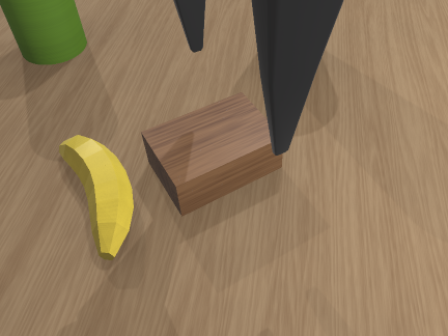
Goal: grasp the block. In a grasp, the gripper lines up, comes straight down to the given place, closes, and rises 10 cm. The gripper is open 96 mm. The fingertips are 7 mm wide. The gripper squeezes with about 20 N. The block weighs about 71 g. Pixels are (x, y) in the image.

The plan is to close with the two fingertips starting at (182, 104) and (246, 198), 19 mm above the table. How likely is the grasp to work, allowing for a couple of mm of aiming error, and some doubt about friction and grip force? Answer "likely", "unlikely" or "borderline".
likely
